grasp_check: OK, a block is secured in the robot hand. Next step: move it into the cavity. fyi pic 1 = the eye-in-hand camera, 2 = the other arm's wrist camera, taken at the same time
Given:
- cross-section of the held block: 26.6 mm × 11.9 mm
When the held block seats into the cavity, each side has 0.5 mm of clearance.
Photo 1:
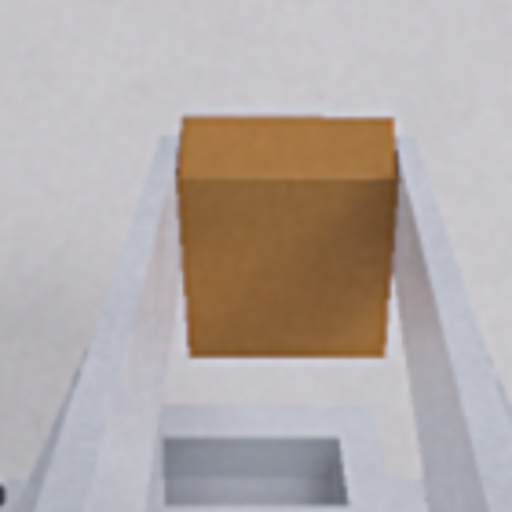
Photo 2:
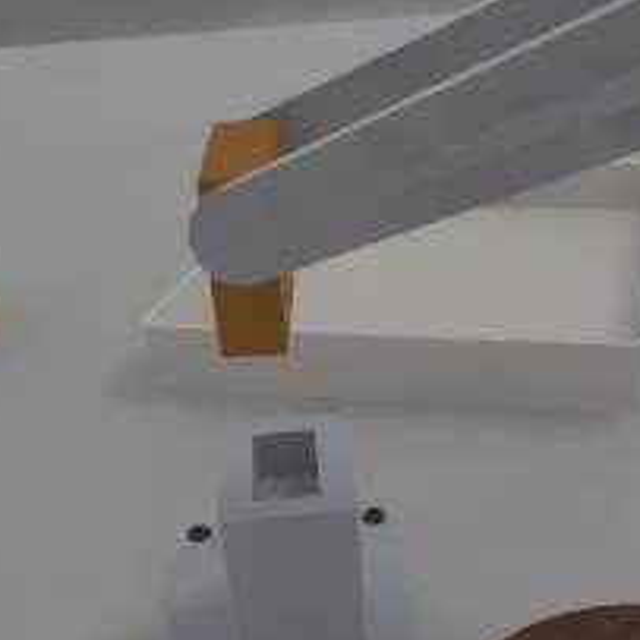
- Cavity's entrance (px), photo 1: (254, 471)
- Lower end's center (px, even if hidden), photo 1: (287, 328)
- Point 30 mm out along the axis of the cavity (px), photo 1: (279, 337)
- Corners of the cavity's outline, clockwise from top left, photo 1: (162, 436), (339, 437), (349, 506), (164, 507)
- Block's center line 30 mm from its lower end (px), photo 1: (287, 164)
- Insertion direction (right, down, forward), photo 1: [-0.13, 0.75, 0.65]
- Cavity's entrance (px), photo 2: (284, 463)
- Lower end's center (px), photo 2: (259, 320)
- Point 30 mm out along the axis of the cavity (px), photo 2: (269, 322)
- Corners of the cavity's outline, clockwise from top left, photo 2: (252, 435), (313, 429), (321, 495), (252, 501)
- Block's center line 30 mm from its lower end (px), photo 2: (241, 166)
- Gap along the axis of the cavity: 30 mm
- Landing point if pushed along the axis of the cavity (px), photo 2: (275, 461)
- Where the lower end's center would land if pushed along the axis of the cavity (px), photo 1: (261, 461)

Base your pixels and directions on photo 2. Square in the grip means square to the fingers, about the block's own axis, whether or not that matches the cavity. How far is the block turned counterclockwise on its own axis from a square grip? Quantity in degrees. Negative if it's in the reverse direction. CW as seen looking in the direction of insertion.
0

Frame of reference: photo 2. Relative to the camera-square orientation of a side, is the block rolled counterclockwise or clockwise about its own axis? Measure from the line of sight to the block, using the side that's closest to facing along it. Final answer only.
Clockwise

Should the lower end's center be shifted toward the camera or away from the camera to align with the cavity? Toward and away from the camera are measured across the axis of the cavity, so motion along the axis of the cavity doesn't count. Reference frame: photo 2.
Toward

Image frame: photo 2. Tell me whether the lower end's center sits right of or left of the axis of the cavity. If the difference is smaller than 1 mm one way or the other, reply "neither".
Left

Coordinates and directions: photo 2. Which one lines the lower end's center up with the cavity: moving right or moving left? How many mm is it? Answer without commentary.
Right, 2 mm

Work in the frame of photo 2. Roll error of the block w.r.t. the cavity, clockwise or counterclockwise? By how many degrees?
Clockwise, 5°

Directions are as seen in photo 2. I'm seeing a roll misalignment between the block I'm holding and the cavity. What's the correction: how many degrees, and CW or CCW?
5° CCW

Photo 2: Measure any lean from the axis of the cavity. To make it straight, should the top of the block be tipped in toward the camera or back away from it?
It should be tipped 7 degrees back away from the camera.
